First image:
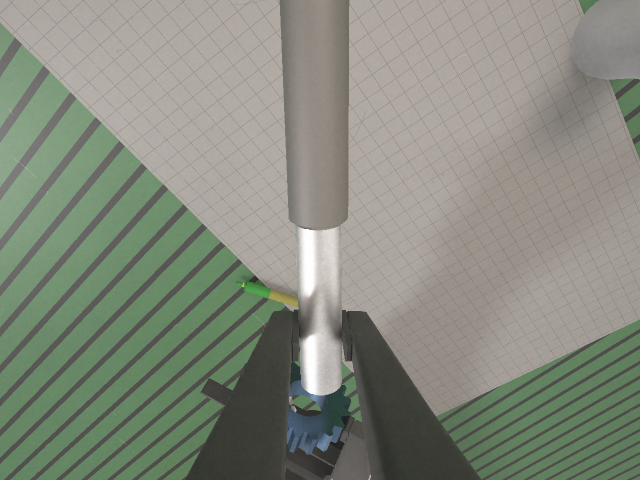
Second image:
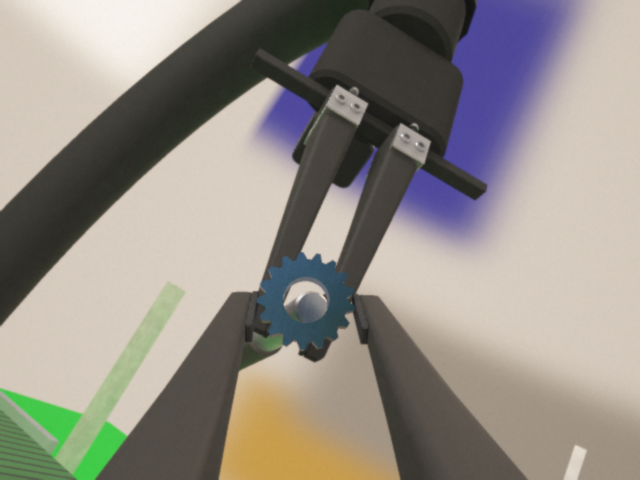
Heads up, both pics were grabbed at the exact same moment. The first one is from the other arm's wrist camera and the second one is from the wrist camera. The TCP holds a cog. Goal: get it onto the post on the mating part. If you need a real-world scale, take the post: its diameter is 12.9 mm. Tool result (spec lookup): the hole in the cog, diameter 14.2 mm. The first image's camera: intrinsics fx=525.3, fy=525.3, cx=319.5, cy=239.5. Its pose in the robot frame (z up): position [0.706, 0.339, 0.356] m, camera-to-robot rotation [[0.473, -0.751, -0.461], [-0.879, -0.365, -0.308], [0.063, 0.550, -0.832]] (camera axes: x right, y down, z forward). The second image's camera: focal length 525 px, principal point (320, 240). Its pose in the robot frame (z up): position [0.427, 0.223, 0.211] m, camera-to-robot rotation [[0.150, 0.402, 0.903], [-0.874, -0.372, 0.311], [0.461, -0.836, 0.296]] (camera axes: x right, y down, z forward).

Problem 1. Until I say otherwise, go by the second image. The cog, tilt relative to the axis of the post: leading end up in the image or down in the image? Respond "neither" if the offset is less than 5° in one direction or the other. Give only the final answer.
Up
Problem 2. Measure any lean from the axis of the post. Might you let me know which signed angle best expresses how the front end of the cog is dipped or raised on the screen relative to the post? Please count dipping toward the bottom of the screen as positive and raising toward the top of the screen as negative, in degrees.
-6°
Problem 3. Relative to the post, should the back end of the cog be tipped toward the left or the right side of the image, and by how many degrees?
Toward the right side, 18 degrees
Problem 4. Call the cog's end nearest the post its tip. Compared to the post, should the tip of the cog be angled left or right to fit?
Left.
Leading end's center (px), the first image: (306, 397)
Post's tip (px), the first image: (321, 383)
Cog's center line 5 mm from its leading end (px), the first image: (303, 406)
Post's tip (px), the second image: (313, 309)
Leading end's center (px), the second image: (305, 303)
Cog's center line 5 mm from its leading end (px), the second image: (306, 301)
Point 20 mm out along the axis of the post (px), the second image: (336, 295)
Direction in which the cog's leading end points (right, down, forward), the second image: [-0.06, 0.25, 0.97]
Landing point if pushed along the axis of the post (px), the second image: (298, 307)
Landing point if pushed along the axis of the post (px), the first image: (306, 380)
